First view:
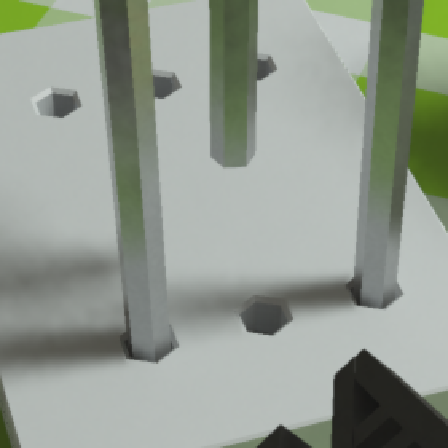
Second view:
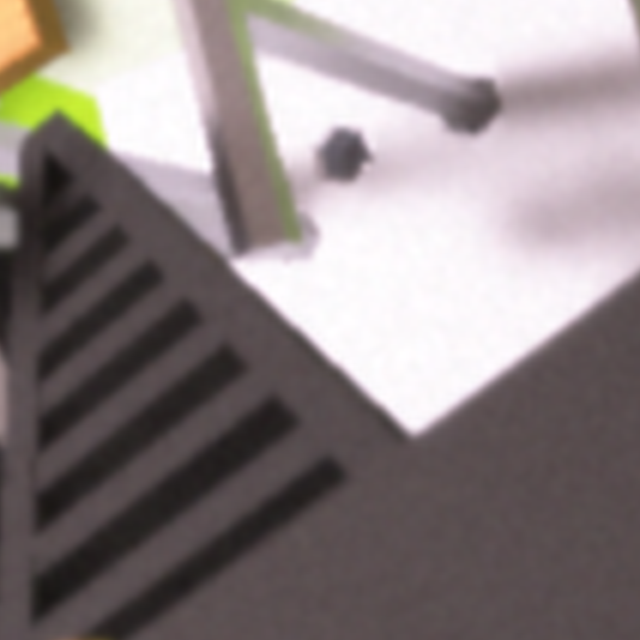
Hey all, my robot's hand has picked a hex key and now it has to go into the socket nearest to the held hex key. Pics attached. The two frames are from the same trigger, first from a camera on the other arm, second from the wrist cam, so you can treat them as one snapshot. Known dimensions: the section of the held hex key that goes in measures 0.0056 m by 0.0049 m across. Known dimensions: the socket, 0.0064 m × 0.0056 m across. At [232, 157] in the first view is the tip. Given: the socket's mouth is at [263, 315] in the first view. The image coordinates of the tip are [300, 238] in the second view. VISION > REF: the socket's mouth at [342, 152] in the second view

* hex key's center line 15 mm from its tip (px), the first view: [233, 52]
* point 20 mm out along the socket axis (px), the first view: [264, 194]
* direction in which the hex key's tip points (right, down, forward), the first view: [-0.05, 0.70, 0.71]
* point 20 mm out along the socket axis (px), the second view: [254, 126]
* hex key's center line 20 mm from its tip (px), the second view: [194, 230]
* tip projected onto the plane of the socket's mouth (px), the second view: [371, 252]
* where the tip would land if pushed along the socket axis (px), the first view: [234, 255]
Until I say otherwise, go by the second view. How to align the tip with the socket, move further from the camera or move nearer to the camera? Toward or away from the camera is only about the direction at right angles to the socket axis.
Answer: further
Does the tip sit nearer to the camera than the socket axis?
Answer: yes
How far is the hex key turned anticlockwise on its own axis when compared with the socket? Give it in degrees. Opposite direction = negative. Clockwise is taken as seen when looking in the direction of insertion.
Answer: 18.8
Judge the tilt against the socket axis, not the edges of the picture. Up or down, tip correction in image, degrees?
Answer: Down 3.1°
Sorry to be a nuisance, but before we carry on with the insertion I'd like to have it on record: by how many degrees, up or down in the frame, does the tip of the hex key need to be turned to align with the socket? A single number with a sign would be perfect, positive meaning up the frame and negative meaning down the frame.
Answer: -3.1°
